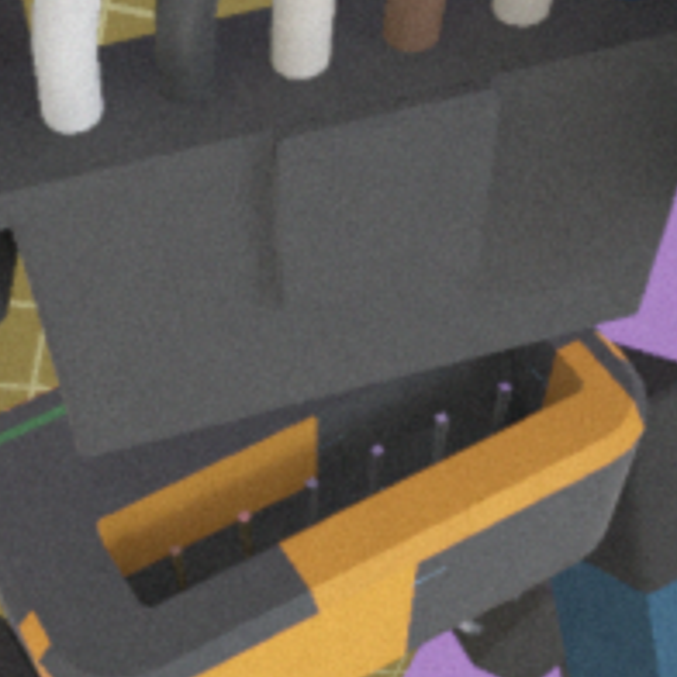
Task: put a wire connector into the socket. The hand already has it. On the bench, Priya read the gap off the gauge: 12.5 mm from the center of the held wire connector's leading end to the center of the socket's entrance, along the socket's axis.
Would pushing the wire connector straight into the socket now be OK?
Not yet. Twist the wire connector 13° counterclockwise, as seen from its tail end. Then guide it straight in.
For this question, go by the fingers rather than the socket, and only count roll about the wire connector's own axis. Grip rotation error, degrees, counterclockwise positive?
+19°
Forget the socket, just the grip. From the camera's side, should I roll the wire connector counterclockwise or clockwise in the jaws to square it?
clockwise
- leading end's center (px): [348, 340]
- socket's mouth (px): [345, 454]
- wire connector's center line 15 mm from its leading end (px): [352, 154]
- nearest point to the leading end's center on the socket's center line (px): [348, 340]
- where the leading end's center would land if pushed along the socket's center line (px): [345, 454]
